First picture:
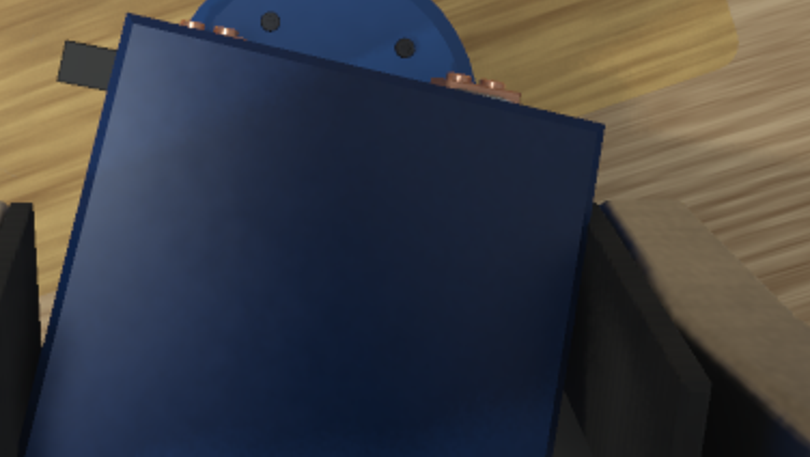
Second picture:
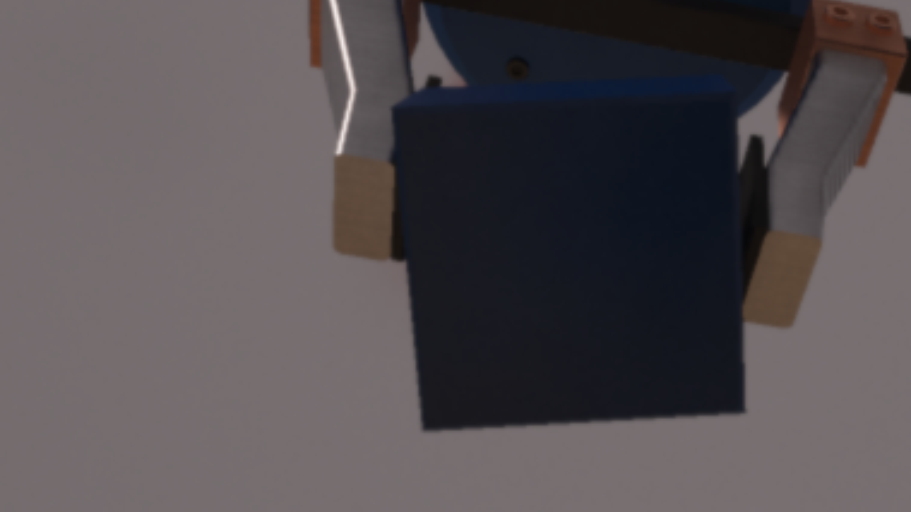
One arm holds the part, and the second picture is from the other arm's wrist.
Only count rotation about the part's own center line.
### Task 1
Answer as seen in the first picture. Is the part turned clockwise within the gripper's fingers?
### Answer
Yes
